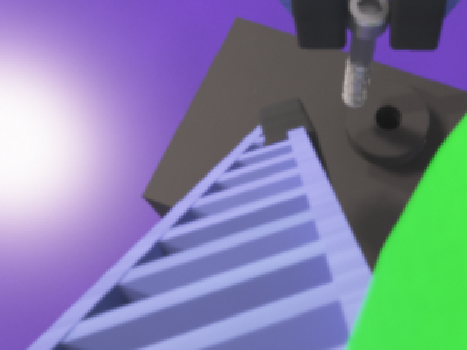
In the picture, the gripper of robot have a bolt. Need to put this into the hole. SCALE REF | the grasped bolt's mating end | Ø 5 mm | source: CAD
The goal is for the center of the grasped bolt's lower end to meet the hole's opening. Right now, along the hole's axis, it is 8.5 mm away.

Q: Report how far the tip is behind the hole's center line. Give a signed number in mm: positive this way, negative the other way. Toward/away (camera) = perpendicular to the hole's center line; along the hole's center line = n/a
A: +0.2
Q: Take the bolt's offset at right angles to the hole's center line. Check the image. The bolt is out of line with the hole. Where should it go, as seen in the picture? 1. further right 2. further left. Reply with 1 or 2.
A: 1
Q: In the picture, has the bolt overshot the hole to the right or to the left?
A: It has overshot to the left.
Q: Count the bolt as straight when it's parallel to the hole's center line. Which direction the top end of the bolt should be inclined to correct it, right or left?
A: It should be inclined to the left.
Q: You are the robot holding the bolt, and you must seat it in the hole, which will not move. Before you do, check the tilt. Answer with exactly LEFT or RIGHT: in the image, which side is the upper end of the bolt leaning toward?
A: RIGHT
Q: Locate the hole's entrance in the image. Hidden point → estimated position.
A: (388, 117)
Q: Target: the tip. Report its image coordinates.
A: (354, 97)
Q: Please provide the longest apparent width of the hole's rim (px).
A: 27
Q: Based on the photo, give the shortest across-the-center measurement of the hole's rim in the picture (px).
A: 25
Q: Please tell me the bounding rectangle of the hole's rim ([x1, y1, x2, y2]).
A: [374, 105, 401, 130]
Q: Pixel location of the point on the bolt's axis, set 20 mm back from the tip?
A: (361, 52)
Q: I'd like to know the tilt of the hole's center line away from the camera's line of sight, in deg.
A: 23
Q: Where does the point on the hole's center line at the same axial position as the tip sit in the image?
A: (390, 102)
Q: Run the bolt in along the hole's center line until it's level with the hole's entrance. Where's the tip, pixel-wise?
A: (353, 113)
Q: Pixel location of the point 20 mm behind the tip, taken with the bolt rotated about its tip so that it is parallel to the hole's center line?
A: (356, 53)
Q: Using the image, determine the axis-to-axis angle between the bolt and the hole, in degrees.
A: 3
